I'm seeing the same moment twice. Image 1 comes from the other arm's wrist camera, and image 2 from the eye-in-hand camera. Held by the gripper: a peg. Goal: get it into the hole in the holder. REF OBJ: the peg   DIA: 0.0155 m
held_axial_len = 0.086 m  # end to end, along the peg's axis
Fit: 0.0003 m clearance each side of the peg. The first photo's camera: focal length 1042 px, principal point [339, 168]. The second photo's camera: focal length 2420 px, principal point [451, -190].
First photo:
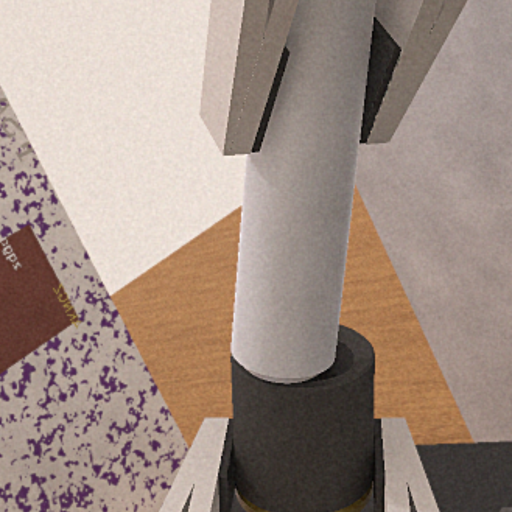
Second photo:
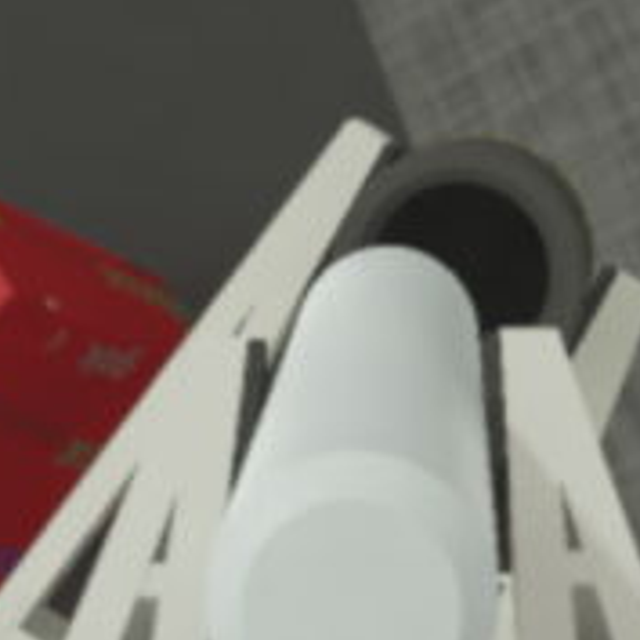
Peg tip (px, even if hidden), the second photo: [388, 333]
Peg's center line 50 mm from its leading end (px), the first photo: [313, 33]
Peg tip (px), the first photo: [282, 363]
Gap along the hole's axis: 2.0 mm
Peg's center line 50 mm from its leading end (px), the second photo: [371, 459]

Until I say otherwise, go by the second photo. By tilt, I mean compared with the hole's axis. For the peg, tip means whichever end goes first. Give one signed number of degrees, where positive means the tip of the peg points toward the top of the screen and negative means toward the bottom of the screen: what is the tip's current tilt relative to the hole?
3
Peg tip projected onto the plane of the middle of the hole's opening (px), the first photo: [282, 375]
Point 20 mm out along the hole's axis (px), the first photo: [301, 232]

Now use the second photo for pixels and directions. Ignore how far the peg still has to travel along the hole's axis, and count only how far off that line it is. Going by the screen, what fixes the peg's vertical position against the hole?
Bring it higher

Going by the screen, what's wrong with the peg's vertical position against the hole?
It's low
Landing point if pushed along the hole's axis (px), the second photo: [390, 331]
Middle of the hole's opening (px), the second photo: [458, 275]

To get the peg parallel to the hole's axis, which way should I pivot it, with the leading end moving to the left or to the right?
Right

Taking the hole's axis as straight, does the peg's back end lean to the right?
Yes
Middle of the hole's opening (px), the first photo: [302, 351]
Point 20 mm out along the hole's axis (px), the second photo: [437, 298]

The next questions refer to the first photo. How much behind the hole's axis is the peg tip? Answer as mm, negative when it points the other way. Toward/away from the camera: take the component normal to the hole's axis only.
-7.0

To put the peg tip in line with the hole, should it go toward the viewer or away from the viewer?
Away
